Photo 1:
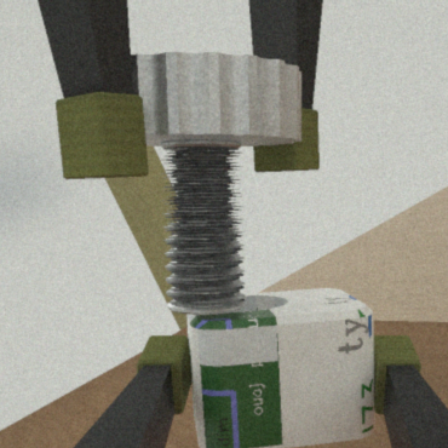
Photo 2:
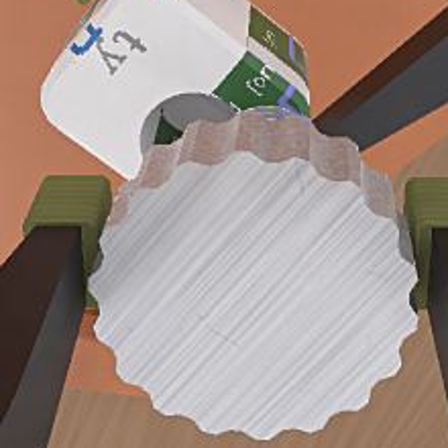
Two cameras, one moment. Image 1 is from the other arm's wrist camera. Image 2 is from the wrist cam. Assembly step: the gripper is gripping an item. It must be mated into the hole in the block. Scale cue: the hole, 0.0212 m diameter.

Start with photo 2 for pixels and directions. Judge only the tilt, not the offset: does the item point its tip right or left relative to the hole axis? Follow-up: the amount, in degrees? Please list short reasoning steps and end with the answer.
Tip at [267, 151]
50 mm back along its center line: [255, 282]
If it were straight, that would be at [265, 286]
The difference has a component of 11.0 px left
At about 6.66 px/mm, that's 11.0 / 6.66 = 1.7 mm
Its tail end leans asin(1.7 / 50) = 2° that way, so its tip points right
=> right, 2 deg
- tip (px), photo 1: [206, 307]
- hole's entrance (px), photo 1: [248, 302]
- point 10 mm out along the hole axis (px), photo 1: [246, 265]
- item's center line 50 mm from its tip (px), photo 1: [199, 99]
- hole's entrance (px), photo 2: [194, 143]
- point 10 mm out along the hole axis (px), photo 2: [190, 165]
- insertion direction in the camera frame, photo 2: [0.01, -0.39, 0.92]
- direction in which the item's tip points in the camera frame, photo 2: [0.04, -0.37, 0.93]
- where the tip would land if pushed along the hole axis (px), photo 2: [267, 148]
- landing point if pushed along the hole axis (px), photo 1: [206, 312]
